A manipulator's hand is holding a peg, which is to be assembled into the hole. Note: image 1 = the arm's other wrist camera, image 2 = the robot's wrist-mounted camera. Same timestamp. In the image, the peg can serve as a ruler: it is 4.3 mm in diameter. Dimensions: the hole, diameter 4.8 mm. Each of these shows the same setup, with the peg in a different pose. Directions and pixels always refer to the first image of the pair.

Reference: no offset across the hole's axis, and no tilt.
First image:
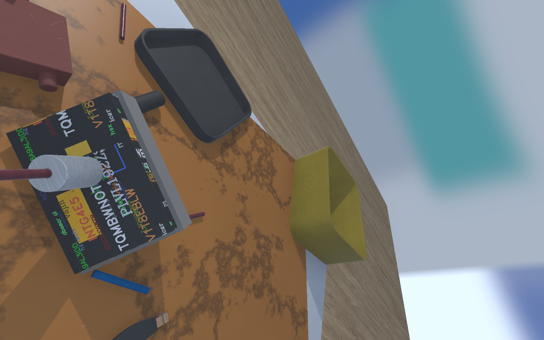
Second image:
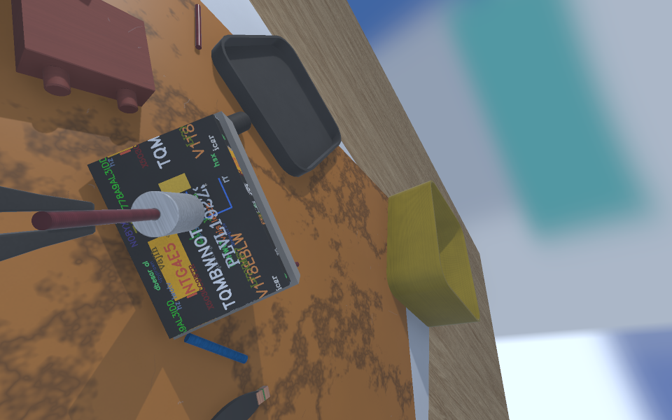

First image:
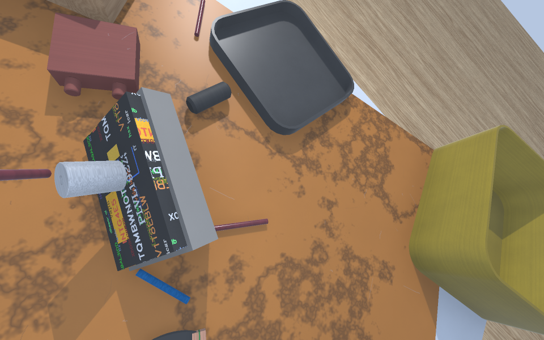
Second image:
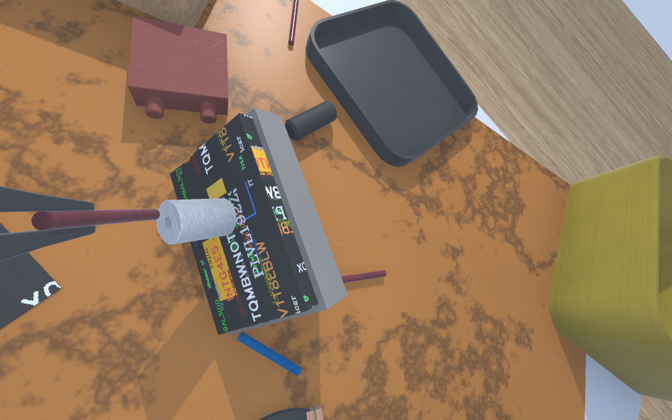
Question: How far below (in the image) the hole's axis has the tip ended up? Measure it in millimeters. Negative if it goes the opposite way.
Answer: -4

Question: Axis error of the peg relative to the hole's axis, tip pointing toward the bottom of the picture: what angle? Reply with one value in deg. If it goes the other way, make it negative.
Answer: 1

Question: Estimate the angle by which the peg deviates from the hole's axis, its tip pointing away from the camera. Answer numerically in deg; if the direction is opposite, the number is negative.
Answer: 35
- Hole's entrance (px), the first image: (61, 180)
